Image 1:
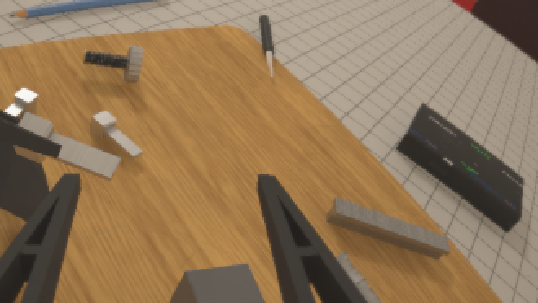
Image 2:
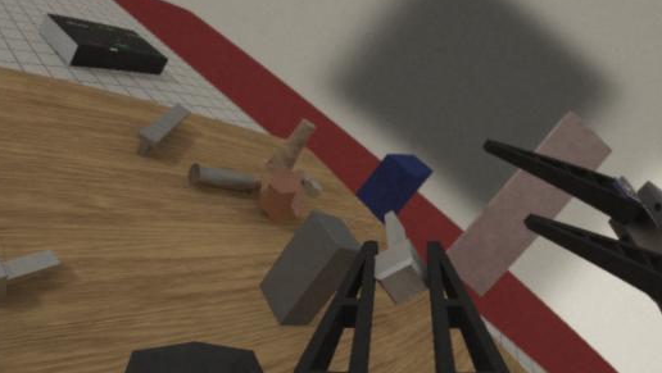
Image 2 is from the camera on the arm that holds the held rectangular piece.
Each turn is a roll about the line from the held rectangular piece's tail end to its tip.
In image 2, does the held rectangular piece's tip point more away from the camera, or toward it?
away
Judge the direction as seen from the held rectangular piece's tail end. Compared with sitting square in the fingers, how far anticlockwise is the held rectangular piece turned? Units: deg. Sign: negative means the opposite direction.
29.9
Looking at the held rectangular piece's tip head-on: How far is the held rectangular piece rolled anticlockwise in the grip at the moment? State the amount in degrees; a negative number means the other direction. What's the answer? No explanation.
-29.9
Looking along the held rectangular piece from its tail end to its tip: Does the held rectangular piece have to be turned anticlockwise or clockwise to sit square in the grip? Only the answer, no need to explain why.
clockwise
